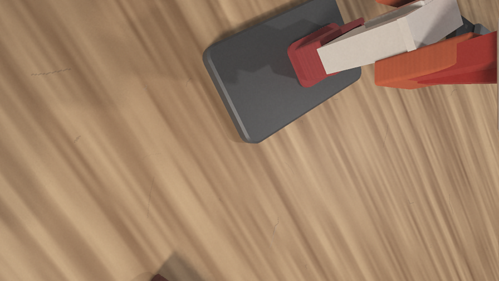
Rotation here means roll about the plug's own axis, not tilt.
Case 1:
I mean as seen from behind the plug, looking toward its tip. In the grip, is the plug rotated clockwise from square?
No

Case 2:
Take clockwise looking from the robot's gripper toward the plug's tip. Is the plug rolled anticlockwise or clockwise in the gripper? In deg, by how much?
Anticlockwise, 30.5°
